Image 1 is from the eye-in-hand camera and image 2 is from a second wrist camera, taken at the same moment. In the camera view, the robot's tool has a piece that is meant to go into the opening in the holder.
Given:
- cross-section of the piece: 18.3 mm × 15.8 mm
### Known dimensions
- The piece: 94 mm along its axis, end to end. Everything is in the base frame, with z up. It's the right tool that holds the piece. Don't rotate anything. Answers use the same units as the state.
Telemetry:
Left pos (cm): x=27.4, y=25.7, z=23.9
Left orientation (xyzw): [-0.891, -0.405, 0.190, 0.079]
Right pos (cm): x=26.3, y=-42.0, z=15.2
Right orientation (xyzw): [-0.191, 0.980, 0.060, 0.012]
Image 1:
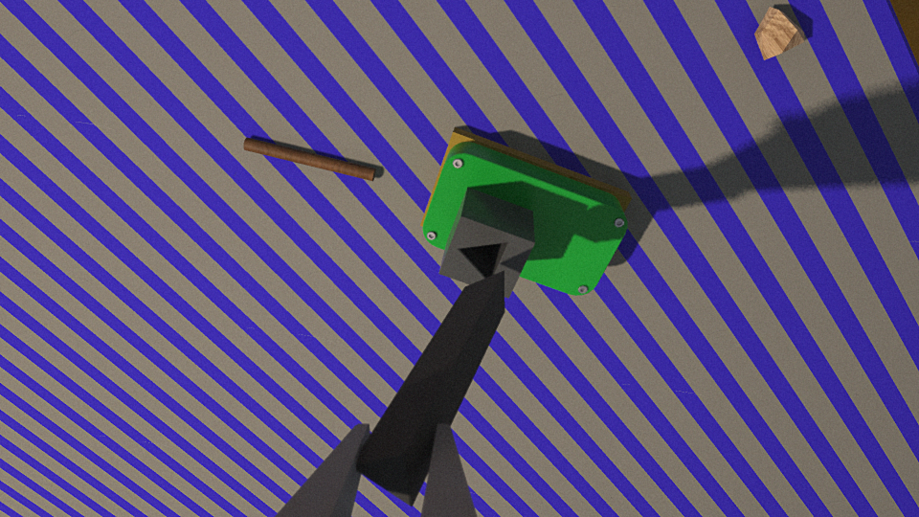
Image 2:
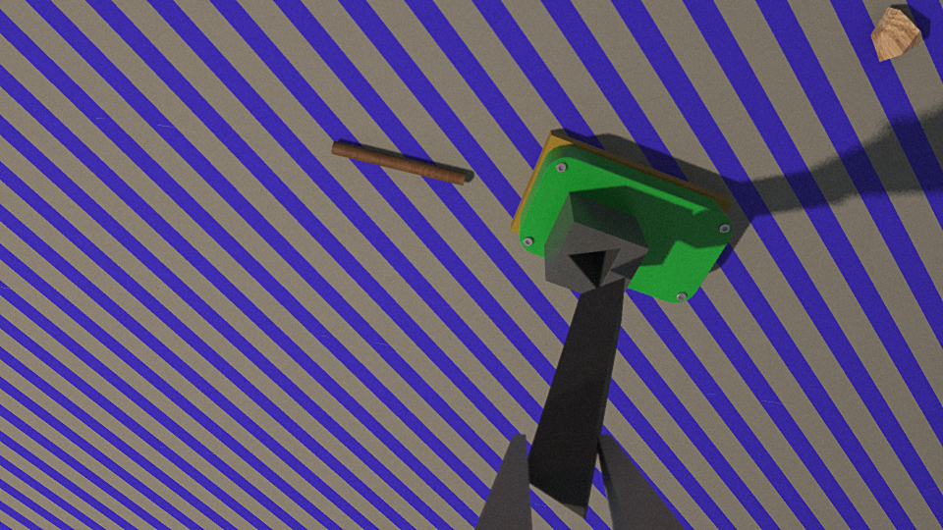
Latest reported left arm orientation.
[-0.891, -0.405, 0.190, 0.079]
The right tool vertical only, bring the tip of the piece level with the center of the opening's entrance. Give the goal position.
x=26.3, y=-42.0, z=13.3
